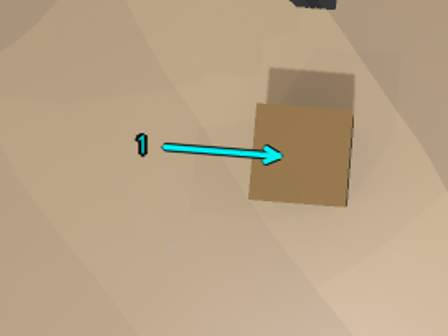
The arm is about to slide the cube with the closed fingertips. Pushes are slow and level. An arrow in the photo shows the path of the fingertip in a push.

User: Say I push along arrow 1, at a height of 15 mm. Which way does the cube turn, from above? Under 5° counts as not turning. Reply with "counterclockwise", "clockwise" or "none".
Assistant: none
